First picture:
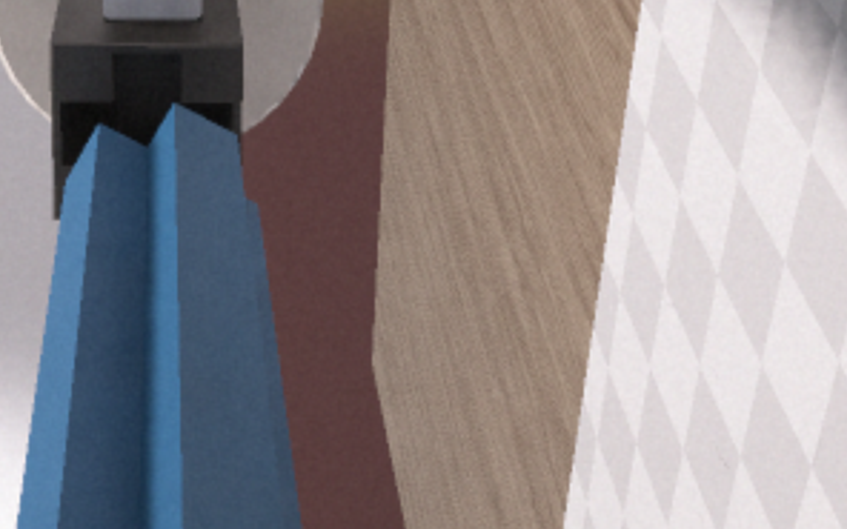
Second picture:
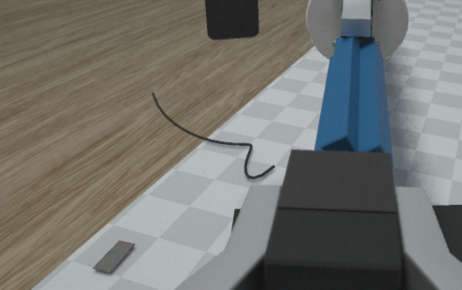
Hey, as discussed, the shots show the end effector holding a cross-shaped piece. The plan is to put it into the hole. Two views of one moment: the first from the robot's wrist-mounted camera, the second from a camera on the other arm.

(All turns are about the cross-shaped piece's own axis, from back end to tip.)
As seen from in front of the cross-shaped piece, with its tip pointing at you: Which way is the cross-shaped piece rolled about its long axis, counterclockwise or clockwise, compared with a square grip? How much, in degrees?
29° counterclockwise

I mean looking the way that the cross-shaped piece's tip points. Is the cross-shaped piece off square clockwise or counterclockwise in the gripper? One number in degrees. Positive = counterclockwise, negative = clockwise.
-29

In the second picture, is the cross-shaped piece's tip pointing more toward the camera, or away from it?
Toward

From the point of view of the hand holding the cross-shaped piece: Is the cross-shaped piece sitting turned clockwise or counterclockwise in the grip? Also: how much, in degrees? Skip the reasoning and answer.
29° clockwise

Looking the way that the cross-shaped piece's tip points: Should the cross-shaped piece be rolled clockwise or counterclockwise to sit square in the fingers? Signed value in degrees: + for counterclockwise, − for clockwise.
29
